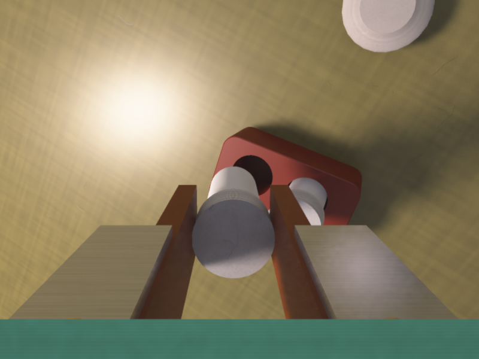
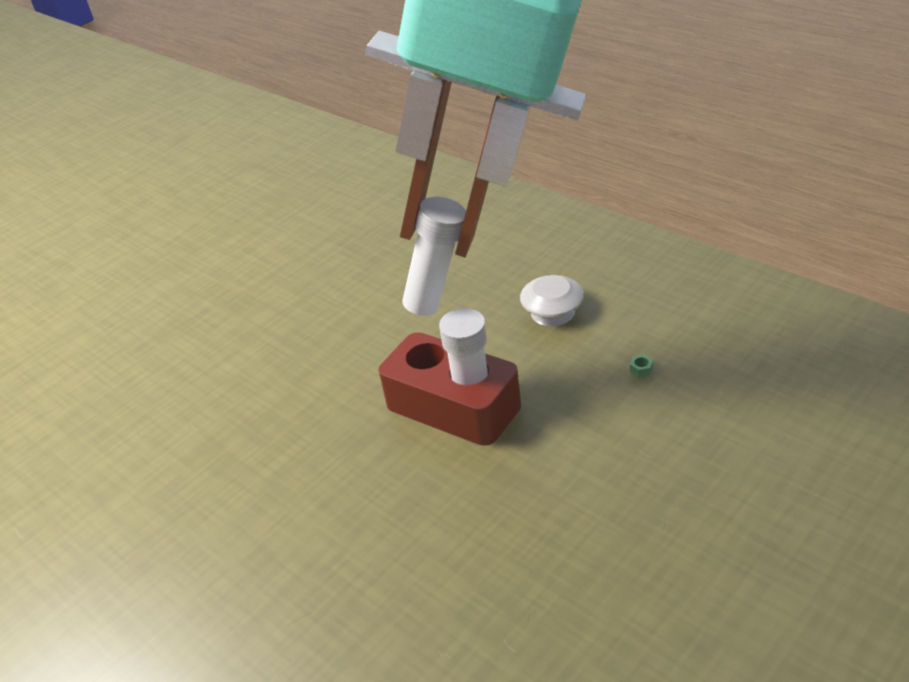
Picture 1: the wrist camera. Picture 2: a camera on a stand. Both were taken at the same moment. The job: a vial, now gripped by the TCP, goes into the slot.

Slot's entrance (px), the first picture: [251, 176]
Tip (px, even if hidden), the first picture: [233, 188]
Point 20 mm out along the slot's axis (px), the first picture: [241, 186]
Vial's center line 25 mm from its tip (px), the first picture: [233, 202]
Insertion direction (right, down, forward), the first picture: [0.31, -0.28, 0.91]
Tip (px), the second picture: [420, 305]
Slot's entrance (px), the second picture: [424, 356]
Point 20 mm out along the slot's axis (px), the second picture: [420, 331]
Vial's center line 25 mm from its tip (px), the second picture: [428, 271]
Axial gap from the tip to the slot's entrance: 37 mm
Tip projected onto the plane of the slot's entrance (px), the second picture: [428, 351]
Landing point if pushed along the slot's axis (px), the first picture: [254, 168]
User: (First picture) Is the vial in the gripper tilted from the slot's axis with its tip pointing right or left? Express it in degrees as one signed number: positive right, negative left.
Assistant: -18
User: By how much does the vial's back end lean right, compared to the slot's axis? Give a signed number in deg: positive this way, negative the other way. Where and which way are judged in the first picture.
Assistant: 18
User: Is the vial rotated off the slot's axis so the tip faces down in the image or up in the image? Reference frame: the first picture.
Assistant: Down
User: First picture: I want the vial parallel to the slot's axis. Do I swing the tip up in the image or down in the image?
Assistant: Up
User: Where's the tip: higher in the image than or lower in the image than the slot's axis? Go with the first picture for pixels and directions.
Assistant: Higher
